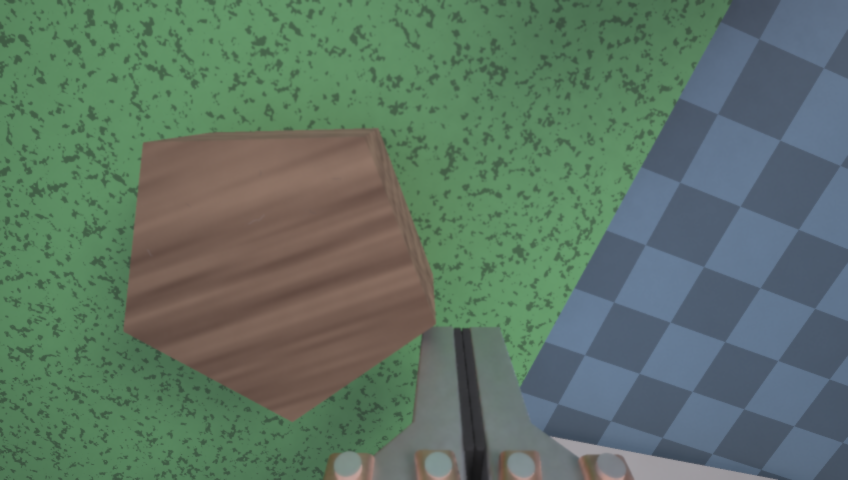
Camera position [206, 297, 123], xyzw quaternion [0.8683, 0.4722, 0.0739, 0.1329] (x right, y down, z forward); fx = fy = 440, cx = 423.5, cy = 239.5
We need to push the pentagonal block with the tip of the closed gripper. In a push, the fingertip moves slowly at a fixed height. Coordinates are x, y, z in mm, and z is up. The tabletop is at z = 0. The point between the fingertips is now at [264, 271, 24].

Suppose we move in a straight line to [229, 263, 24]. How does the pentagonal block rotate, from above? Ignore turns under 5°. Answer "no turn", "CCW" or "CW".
CCW

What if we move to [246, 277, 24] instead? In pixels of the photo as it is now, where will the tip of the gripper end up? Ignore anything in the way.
[442, 293]

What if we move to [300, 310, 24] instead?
[658, 388]

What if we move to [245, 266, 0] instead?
[404, 275]
